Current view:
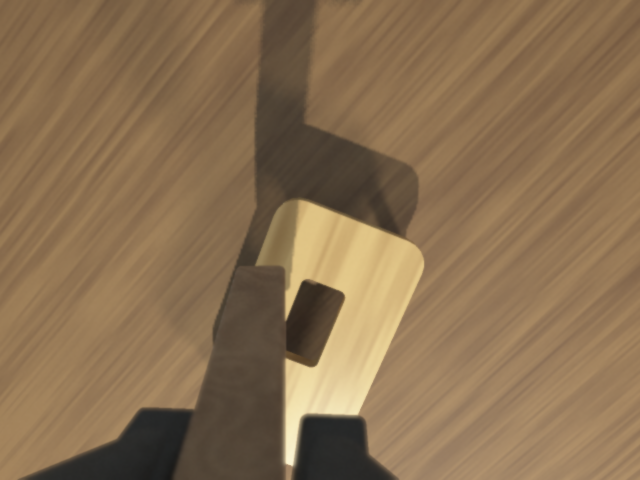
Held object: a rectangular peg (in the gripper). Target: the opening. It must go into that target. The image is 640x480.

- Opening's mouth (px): (309, 324)
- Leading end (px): (261, 310)
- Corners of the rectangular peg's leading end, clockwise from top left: (235, 265), (285, 265), (285, 352), (238, 353)
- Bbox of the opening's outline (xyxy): [272, 276, 347, 369]
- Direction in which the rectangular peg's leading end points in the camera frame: [-0.08, -0.26, 0.96]
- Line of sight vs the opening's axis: 23 degrees
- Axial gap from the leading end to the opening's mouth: 12.8 mm
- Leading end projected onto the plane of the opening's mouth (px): (269, 293)

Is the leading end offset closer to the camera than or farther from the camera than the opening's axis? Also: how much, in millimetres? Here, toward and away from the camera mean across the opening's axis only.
5.4 mm closer

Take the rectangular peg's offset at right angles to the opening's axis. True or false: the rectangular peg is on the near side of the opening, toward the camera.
True

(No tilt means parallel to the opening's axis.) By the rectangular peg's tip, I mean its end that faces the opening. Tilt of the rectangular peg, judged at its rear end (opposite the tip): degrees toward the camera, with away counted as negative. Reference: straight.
-2°

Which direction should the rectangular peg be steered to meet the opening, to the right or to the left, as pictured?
It should be steered to the right.

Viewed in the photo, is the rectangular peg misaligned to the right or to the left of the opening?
Left

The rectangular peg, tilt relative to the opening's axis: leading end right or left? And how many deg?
7 degrees left

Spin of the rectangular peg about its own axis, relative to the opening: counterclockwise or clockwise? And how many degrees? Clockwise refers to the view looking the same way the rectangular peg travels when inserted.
20 degrees counterclockwise

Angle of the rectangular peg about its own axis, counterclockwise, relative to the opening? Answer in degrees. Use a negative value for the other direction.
20
